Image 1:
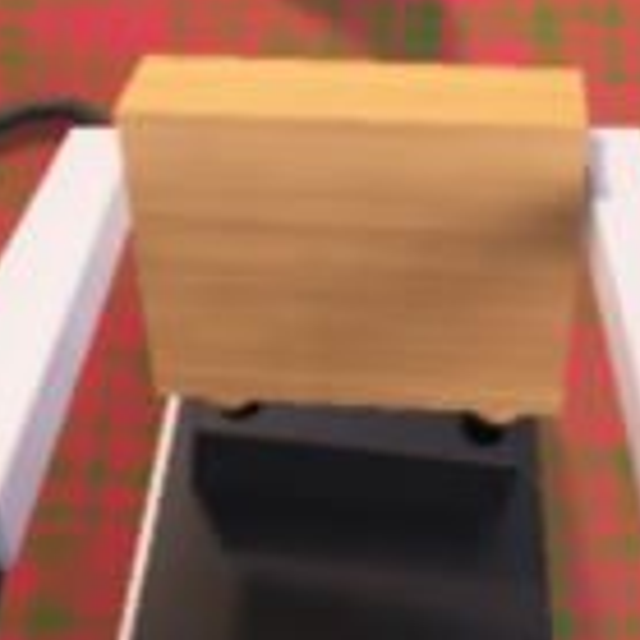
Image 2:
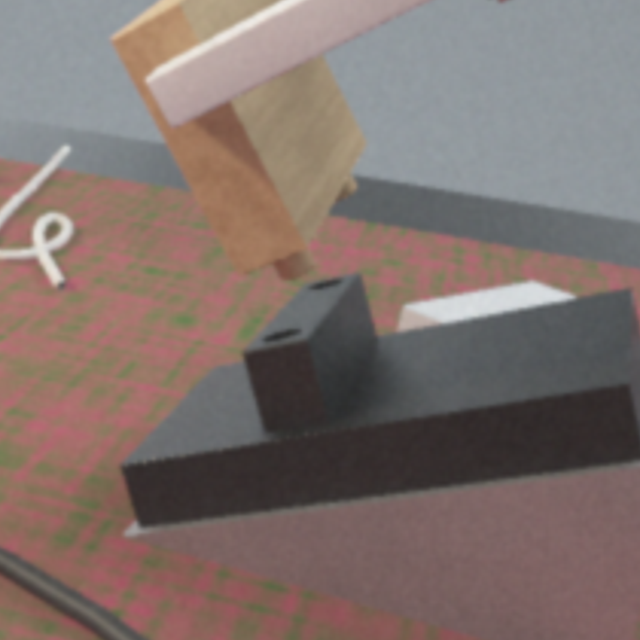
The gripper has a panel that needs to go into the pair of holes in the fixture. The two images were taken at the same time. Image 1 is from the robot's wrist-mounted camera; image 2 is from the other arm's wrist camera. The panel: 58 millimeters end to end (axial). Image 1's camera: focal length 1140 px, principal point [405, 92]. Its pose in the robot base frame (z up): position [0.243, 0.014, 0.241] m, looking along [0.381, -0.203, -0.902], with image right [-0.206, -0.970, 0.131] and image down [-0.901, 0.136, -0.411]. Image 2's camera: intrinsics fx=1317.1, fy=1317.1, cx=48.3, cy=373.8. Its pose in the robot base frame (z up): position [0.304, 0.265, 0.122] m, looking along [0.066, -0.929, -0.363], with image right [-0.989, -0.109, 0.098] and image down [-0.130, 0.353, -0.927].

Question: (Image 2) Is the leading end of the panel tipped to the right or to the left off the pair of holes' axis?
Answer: Right

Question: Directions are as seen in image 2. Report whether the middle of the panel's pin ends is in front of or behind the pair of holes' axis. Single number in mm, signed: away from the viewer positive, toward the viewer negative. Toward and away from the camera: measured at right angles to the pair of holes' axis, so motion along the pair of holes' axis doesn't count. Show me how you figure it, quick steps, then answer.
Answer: Image 2: leading end at [322, 232], pair of holes at [305, 308]
Image 1: leading end at [362, 400], pair of holes at [362, 413]
Let g be the gap along the axis, d the offset away from image 2's camera, and s the offset to the right in image 2
s ≈ 7.4 mm
In image 2 it looks 14.6 mm out along the axis: 0.98 g + 0.2 d = 14.6
In image 1 it looks -0.3 mm across the axis (right is positive): 0.92 d + 0.4 s = -0.3
Solving: g = 15.6 mm, d = -3.5 mm
Final answer: -3.5

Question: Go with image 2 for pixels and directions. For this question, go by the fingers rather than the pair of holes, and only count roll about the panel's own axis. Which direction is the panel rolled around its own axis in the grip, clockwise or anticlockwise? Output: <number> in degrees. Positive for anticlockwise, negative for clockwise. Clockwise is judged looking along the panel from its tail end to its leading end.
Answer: -4

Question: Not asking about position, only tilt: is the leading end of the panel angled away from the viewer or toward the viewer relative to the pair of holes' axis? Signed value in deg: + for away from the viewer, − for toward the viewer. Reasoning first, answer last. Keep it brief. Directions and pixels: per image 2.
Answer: If it were straight, the panel would be seen about 81° from end-on
It's seen about 76° from end-on
Its tail end leans 81 - 76 = 5° toward the viewer, so its leading end points away from the viewer
Final answer: 5

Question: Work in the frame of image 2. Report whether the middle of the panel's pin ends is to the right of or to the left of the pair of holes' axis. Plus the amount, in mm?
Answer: 7.4 mm right

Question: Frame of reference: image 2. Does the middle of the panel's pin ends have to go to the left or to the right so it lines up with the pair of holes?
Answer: Left

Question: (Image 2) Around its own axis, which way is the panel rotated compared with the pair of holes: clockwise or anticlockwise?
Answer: Clockwise

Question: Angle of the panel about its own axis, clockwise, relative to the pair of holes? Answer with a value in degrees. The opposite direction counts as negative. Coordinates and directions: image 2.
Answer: 3
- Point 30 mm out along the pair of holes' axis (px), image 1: [386, 306]
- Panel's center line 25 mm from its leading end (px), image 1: [359, 279]
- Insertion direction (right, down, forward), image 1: [-0.15, 0.75, 0.65]
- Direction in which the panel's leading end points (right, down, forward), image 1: [0.00, 0.86, 0.51]
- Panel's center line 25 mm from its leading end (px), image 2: [267, 128]
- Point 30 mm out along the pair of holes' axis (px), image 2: [270, 174]
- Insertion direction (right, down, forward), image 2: [0.29, 0.94, 0.19]
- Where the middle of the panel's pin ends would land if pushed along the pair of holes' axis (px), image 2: [340, 302]
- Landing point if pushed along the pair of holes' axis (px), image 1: [350, 453]

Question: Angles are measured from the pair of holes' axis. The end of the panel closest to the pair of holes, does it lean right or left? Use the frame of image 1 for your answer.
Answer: It leans right.

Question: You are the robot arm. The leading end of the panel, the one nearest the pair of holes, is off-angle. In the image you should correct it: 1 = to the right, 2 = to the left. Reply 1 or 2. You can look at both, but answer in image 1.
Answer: 2

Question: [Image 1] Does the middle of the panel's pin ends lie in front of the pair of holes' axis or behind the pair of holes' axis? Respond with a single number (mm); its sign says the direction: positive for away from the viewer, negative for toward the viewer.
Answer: -8.2

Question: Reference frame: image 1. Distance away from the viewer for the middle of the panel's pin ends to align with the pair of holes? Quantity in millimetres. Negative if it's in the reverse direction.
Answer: 8.2
